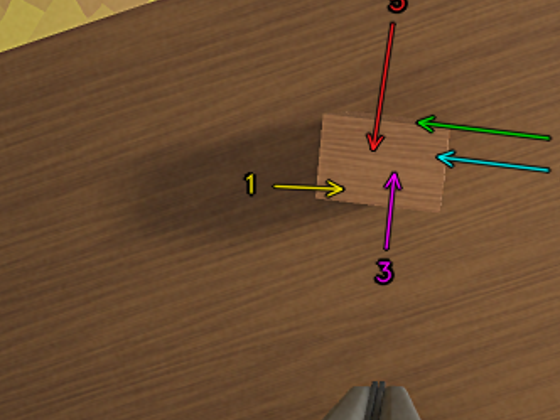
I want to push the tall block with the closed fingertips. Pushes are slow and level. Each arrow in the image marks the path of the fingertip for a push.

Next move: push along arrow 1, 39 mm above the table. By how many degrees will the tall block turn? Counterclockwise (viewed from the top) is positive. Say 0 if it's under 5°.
18
